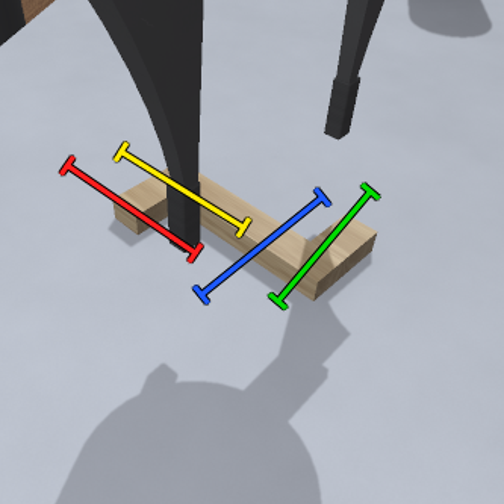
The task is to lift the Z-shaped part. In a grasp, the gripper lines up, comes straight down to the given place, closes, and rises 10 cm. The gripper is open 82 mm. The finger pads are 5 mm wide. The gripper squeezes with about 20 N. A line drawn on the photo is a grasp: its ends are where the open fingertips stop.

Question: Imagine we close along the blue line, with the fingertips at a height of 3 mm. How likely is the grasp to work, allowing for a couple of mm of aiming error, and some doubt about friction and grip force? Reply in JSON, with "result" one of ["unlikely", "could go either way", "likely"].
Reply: {"result": "likely"}
